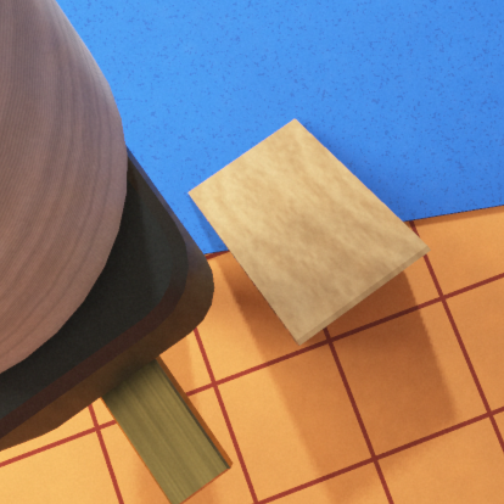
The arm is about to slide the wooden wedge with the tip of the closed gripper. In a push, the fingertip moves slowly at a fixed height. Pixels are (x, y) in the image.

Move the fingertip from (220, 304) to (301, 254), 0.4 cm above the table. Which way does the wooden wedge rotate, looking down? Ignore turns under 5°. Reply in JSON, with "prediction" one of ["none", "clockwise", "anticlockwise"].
{"prediction": "none"}

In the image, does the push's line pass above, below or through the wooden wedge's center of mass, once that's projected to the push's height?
Through it

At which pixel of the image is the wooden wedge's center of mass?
(313, 245)

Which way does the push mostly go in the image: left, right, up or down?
right
